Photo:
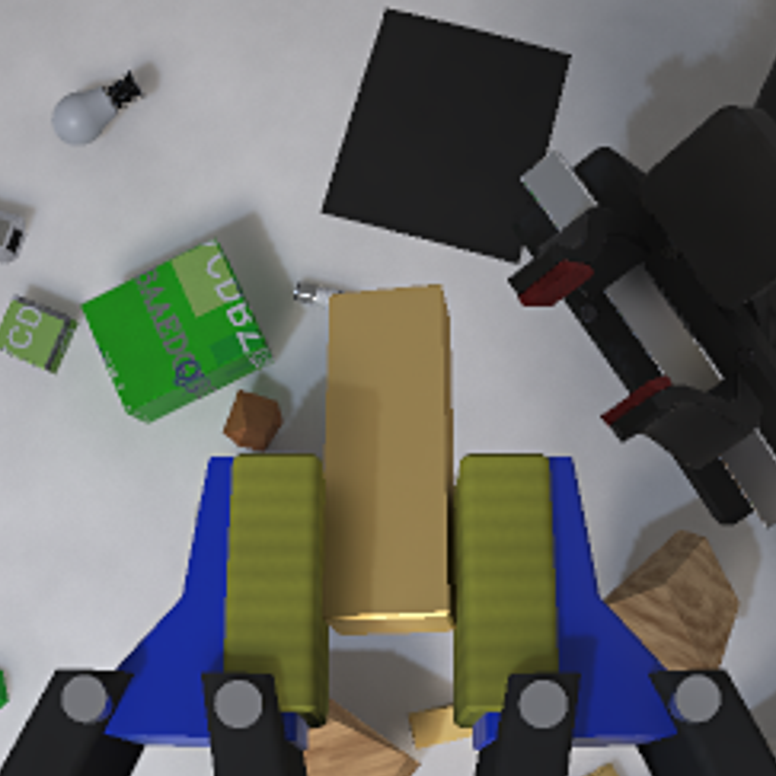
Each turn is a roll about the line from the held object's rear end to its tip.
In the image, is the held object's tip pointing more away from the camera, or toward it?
away

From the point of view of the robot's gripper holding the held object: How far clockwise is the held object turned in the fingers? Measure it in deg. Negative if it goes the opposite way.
-10
